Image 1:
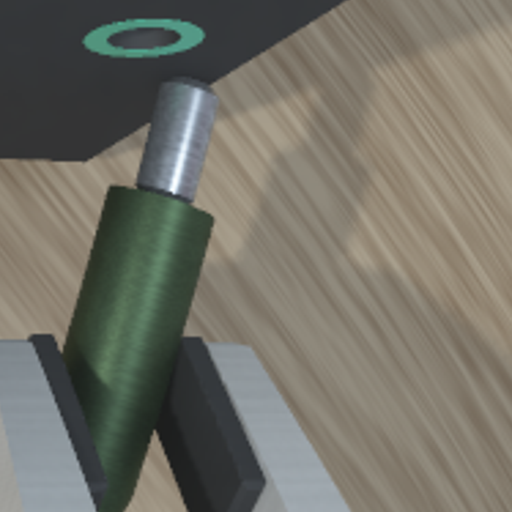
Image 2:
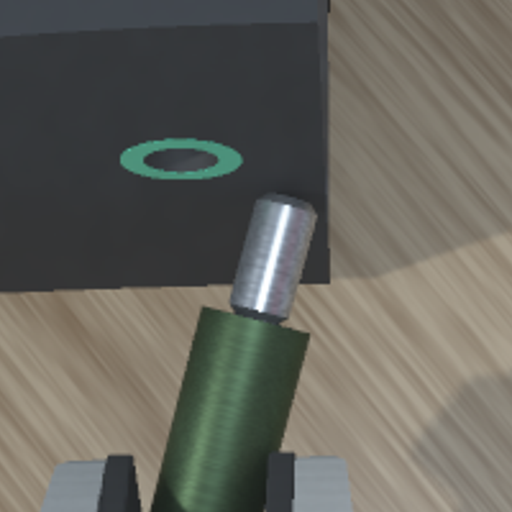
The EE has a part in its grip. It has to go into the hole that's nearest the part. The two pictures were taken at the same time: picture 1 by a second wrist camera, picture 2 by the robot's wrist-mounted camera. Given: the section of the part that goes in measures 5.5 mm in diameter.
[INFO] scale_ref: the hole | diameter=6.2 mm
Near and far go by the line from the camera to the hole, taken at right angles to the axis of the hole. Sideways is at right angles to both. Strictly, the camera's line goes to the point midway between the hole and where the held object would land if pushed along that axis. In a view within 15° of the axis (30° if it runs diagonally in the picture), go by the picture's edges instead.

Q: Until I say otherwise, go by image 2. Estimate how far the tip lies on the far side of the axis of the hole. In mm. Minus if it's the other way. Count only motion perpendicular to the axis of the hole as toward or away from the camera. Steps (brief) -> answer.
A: Image 2: tip at (289, 198), hole at (181, 160)
Image 1: tip at (192, 83), hole at (144, 38)
Let g be the gap along the axis, d the offset away from image 2's camera, and s the offset to the right in image 2
s ≈ 9.1 mm
In image 2 it looks 3.3 mm out along the axis: 0.94 g + 0.33 d - 0.01 s = 3.3
In image 1 it looks 4.0 mm across the axis (right is positive): -0.5 d + 0.87 s = 4.0
Solving: g = 0.9 mm, d = 7.8 mm
So: +7.8

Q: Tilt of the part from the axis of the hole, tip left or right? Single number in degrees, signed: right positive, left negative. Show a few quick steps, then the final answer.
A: Tip at (289, 198)
20 mm back along its center line: (230, 418)
If it were straight, that would be at (290, 424)
The difference has a component of 58.5 px left
At about 11.59 px/mm, that's 58.5 / 11.59 = 5.0 mm
Its back end leans asin(5.0 / 20) = 14° that way, so its tip points right
So: +14

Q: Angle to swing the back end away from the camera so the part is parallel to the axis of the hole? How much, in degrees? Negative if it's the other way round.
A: -13
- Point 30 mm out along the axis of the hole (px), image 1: (168, 411)
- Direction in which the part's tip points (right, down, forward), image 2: [0.26, -0.95, -0.18]
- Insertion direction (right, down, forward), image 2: [-0.01, -1.00, 0.02]
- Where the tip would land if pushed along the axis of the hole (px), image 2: (289, 190)
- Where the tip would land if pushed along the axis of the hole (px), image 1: (191, 74)

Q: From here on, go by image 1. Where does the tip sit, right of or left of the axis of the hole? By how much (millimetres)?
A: Right, 3.8 mm

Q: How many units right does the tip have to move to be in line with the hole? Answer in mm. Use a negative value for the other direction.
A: -3.8

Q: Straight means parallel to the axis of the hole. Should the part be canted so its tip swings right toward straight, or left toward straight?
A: Left

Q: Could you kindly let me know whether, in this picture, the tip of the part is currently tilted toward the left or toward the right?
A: The tip is tilted toward the right.
